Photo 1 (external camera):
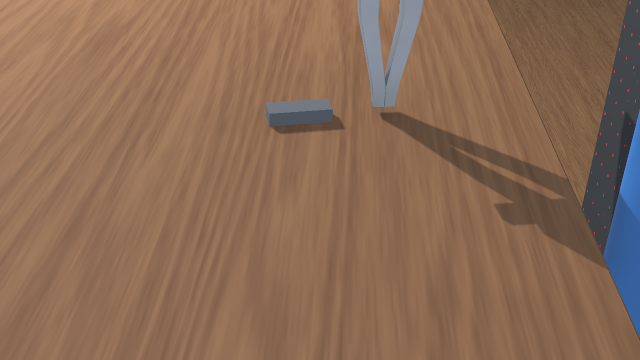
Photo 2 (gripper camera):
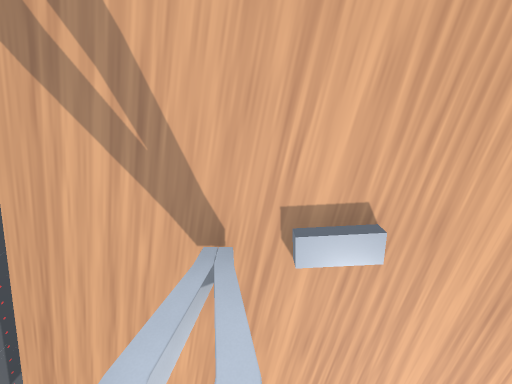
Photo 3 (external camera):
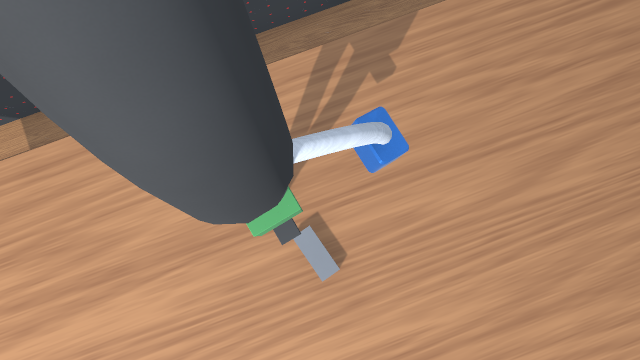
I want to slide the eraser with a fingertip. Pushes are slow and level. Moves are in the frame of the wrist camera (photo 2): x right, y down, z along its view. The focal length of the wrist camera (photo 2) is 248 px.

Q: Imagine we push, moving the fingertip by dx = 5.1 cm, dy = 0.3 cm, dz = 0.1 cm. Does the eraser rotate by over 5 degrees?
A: Yes.

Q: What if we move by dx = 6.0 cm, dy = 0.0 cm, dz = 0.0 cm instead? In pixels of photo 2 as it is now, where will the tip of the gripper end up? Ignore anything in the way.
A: [319, 256]

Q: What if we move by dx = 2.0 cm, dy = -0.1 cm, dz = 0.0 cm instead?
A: [252, 253]
